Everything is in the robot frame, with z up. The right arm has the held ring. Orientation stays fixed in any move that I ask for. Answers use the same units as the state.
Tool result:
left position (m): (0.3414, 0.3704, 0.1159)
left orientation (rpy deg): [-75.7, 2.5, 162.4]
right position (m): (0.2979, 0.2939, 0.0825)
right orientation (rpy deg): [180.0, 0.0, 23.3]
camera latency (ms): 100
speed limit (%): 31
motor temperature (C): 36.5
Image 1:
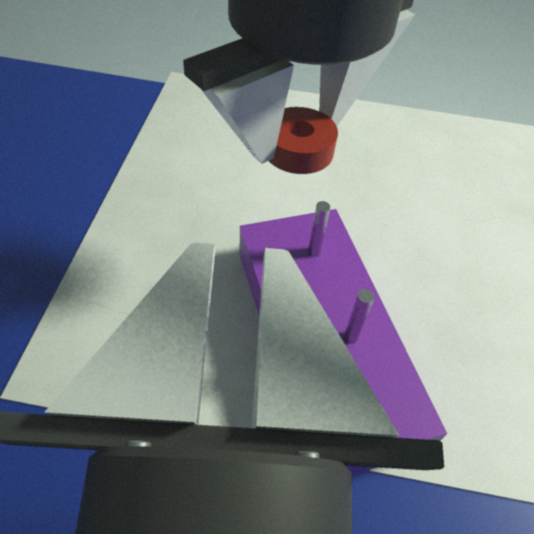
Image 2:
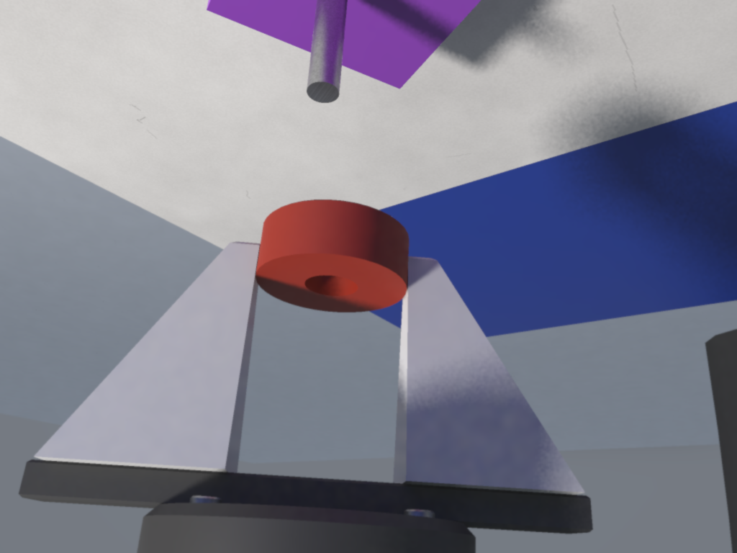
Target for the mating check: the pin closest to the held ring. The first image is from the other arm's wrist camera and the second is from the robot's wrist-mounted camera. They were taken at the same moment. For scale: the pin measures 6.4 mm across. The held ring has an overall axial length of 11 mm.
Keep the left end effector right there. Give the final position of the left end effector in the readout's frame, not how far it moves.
(0.3414, 0.3704, 0.1159)
